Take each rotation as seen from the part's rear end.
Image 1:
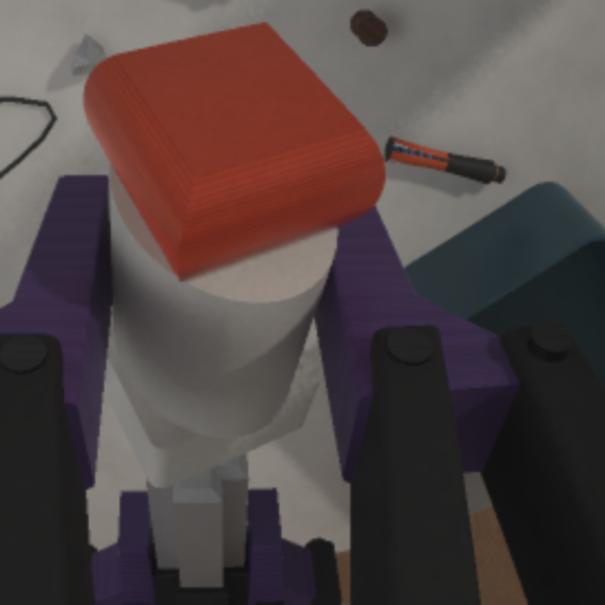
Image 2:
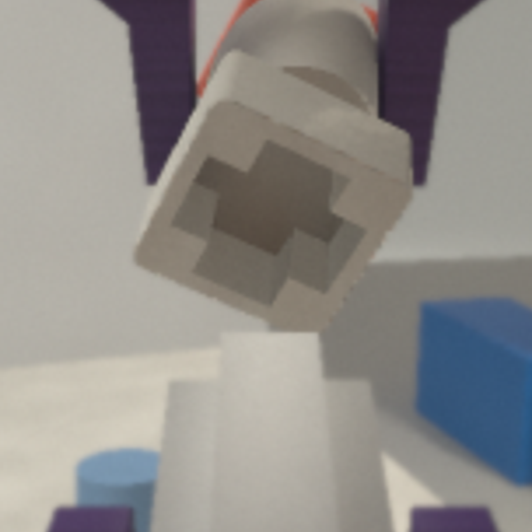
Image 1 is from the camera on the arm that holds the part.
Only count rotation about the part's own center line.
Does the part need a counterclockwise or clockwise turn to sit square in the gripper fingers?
clockwise
